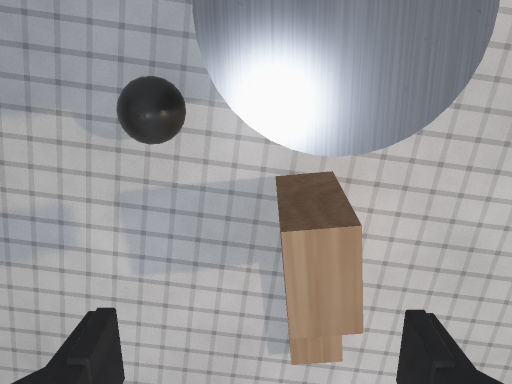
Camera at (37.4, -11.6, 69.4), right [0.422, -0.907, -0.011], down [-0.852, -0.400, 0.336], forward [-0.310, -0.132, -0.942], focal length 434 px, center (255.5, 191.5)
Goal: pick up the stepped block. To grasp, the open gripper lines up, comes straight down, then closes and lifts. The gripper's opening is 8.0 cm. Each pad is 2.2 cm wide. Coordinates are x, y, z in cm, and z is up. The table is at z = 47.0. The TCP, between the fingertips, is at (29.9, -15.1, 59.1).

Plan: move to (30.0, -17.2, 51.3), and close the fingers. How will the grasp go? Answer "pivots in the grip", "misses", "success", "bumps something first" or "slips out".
success
